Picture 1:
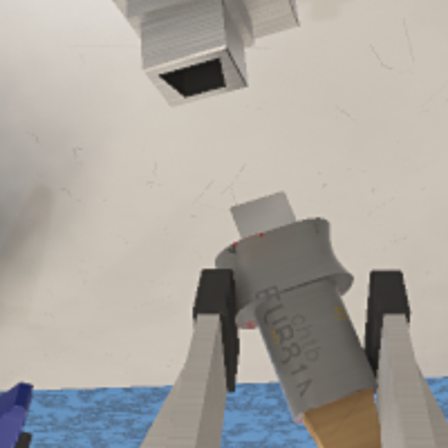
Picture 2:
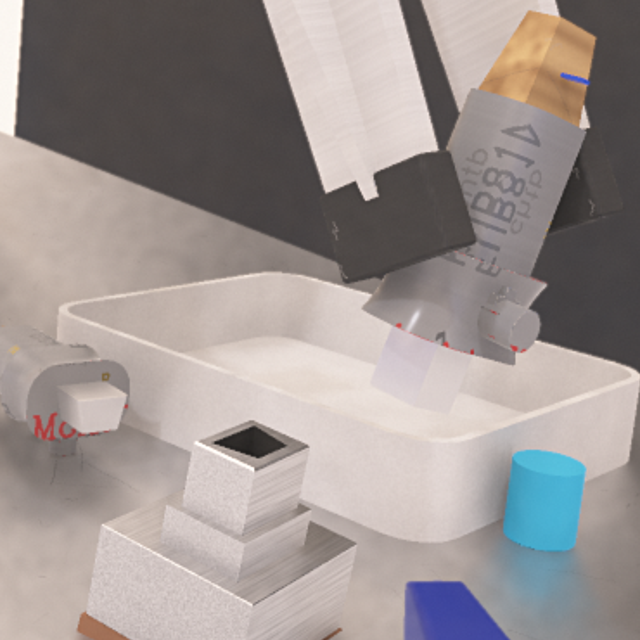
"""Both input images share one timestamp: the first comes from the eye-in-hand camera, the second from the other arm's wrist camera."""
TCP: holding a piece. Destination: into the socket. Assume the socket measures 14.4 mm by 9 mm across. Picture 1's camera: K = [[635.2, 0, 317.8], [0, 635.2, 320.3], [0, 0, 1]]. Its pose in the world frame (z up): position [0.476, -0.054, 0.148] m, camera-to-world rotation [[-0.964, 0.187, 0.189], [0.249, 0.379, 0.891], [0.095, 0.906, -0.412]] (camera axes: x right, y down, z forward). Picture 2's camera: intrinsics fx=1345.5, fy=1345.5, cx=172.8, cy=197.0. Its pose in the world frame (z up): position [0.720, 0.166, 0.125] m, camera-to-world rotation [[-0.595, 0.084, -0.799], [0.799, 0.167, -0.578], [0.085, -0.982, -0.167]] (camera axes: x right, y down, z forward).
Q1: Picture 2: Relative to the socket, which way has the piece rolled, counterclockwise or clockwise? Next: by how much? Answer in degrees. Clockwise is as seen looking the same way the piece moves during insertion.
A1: clockwise, 17.2°

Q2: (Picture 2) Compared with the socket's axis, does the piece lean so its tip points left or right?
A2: left

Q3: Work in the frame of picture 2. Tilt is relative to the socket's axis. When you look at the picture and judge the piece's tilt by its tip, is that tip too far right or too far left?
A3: The tip is too far left.

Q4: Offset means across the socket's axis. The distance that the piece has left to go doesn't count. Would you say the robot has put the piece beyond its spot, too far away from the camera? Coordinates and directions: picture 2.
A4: No

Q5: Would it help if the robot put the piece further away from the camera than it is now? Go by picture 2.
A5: Yes

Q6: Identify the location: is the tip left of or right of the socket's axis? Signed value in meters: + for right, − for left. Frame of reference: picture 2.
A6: 0.0258

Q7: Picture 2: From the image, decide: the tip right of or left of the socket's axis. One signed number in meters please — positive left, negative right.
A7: -0.0258

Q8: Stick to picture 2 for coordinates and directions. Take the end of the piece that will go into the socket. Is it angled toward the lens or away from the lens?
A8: Toward the lens

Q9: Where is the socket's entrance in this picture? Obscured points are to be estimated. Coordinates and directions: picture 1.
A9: (197, 79)

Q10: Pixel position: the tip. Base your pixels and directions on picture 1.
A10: (257, 207)

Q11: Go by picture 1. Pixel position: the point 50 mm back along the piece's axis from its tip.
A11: (331, 392)

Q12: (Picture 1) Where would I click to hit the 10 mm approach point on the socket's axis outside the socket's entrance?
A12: (199, 118)

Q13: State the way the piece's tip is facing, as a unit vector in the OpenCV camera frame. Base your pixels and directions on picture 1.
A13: [-0.36, -0.88, 0.29]

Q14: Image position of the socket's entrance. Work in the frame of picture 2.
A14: (253, 443)

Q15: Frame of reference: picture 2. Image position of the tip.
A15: (412, 401)

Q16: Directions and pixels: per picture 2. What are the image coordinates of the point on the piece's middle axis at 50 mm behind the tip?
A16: (521, 126)

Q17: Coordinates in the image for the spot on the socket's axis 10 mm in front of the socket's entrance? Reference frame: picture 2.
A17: (263, 392)

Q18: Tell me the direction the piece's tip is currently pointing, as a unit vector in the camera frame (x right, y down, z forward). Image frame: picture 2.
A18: [-0.35, 0.93, 0.06]

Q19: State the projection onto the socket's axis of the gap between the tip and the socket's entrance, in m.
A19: 0.0183 m

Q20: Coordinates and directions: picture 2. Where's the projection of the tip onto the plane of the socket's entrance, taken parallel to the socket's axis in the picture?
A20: (390, 498)

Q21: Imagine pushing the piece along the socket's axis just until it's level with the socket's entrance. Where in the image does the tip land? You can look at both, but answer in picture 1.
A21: (250, 144)

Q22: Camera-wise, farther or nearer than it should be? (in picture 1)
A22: Farther

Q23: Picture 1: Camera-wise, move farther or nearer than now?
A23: Nearer

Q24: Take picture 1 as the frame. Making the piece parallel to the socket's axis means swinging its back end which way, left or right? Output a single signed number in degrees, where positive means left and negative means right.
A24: 14.3

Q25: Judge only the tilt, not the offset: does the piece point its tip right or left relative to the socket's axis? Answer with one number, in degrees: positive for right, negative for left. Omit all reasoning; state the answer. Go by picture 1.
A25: -14.3
